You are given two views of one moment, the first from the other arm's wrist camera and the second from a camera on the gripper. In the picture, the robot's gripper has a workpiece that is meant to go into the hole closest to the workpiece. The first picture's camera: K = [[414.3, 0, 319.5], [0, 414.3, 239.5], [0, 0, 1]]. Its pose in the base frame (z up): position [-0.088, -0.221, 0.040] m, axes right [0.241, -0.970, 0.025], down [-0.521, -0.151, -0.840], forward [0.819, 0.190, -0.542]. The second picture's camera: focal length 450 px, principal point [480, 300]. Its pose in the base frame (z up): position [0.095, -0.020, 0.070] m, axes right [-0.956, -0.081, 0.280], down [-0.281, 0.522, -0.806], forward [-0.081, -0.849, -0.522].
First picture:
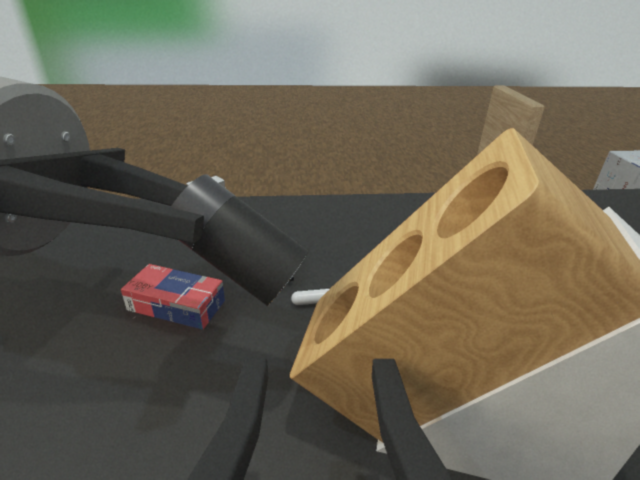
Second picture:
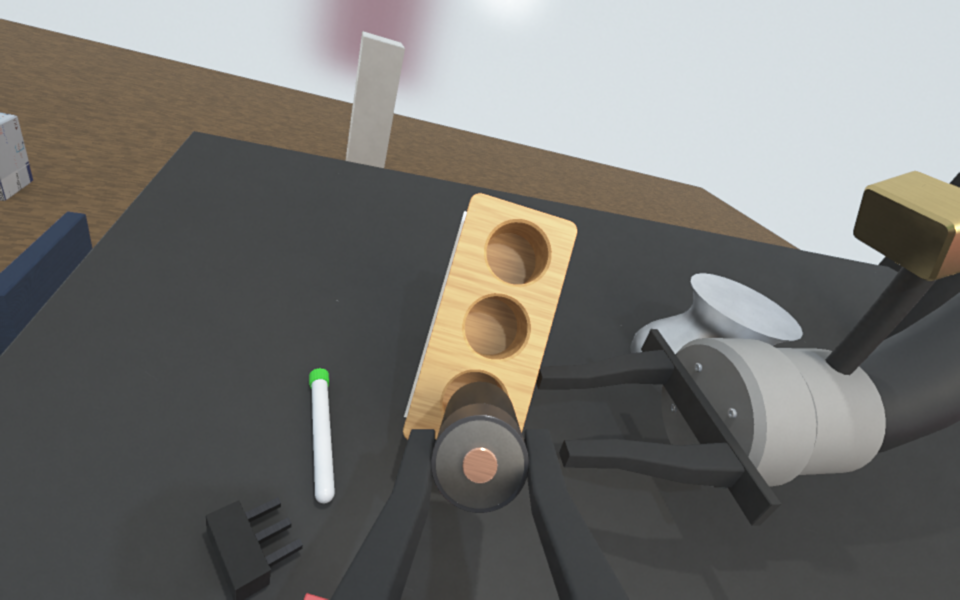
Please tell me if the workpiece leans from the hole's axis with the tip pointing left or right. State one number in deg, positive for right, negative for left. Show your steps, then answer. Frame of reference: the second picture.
Tip at [479, 416]
50 mm back along its center line: [479, 453]
If it were straight, that would be at [493, 446]
The difference has a component of 13.1 px left
At about 2.76 px/mm, that's 13.1 / 2.76 = 4.7 mm
Its tail end leans asin(4.7 / 50) = 5° that way, so its tip points right
So: 5
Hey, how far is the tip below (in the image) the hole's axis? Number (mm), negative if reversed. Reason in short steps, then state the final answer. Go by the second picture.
Tip at [479, 416], hole at [475, 404]
Gap along the axis ≈ 28.4 mm
Pushed straight in, it lands at [474, 404]
Its miss has a component of 0.2 px down in the image
Scale that way ≈ 1.89 px/mm
Offset = 0.2 / 1.89 = 0.1 mm
So: 0.1
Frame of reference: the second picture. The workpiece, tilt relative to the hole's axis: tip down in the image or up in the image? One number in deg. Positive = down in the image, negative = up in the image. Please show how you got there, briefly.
Tip at [479, 416]
50 mm back along its center line: [479, 453]
If it were straight, that would be at [493, 446]
The difference has a component of 6.2 px down in the image
At about 2.81 px/mm, that's 6.2 / 2.81 = 2.2 mm
Its tail end leans asin(2.2 / 50) = 3° that way, so its tip points up in the image
So: -3
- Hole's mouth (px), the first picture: [334, 312]
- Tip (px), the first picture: [288, 278]
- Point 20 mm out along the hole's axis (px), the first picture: [302, 288]
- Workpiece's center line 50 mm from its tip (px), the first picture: [204, 215]
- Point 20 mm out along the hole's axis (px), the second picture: [478, 412]
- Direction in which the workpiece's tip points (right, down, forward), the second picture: [0.00, -0.01, 1.00]
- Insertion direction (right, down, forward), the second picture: [-0.10, 0.04, 0.99]
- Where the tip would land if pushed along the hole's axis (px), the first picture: [333, 312]
